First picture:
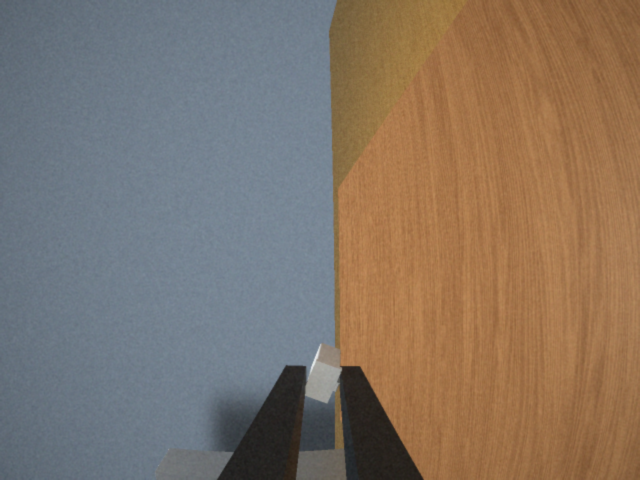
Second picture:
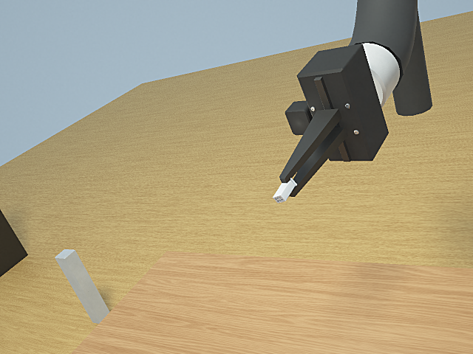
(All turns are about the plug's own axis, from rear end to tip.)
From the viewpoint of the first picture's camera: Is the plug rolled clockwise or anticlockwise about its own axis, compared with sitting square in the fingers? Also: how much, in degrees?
20° clockwise
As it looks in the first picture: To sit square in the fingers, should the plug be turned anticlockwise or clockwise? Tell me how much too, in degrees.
20° anticlockwise
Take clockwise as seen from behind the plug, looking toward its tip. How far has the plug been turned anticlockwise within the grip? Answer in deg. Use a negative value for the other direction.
-20
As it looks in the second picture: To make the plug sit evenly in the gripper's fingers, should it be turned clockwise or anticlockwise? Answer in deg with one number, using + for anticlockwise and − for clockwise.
-20
